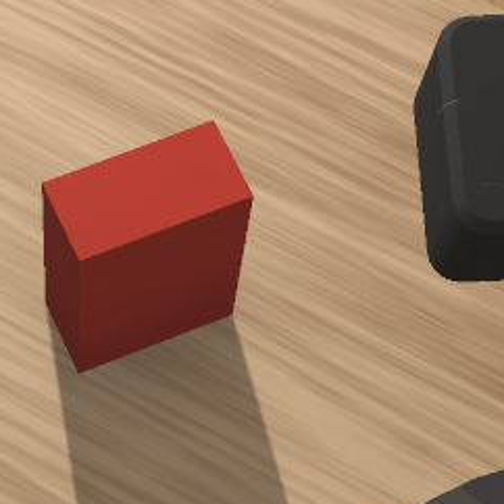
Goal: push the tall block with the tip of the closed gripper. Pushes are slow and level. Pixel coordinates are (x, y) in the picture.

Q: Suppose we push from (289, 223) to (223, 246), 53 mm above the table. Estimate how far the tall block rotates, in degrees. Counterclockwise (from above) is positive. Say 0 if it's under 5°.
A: -14
